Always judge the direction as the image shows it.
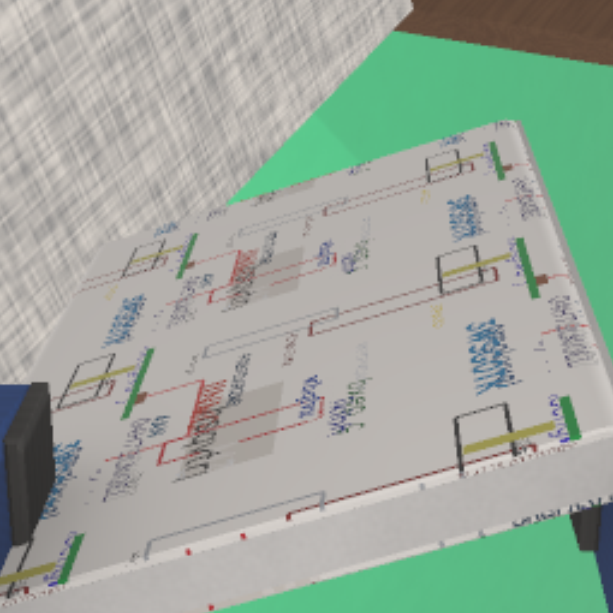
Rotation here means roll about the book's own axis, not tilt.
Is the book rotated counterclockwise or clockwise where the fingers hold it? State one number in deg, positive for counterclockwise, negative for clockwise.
18
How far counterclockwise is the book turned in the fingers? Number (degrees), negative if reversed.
18
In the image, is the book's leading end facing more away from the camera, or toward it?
away
